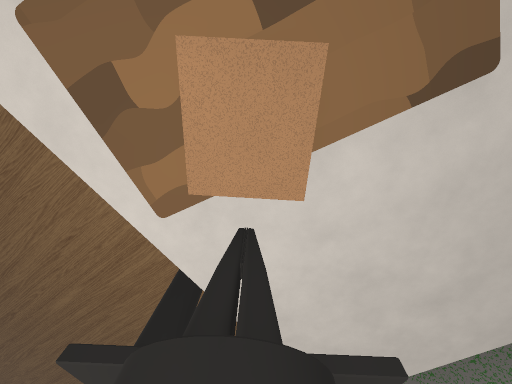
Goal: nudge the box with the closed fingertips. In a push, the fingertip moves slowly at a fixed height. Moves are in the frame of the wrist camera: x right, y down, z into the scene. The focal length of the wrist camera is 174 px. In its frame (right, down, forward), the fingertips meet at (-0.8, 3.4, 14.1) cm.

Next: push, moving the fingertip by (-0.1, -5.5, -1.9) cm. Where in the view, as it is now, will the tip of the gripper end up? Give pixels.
(244, 162)

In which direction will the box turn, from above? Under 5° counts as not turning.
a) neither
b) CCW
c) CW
a
